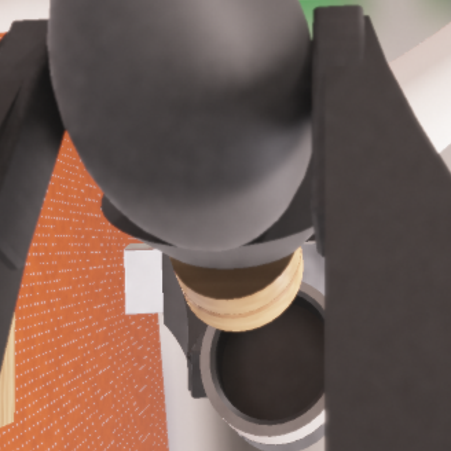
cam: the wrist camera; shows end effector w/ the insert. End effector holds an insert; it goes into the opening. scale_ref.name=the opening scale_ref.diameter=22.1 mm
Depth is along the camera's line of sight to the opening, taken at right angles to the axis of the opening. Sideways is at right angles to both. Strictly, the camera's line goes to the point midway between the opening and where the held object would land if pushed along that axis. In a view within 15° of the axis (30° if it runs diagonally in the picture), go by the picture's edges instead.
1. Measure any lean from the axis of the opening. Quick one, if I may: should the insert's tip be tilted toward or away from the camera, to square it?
Away
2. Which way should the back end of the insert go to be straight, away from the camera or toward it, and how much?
Toward the camera, 7 degrees.
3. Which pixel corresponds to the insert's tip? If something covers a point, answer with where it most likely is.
[243, 272]
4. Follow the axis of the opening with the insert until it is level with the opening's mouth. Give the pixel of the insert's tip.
[264, 318]
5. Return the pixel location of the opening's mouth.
[273, 351]
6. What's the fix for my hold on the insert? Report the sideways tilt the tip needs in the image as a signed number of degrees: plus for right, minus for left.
4°
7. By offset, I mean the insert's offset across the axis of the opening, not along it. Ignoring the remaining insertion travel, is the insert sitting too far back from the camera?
Yes.
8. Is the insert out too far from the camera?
Yes
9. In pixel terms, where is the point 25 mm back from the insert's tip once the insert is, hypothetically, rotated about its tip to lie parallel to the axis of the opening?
[216, 209]
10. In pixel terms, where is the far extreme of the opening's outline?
[249, 297]
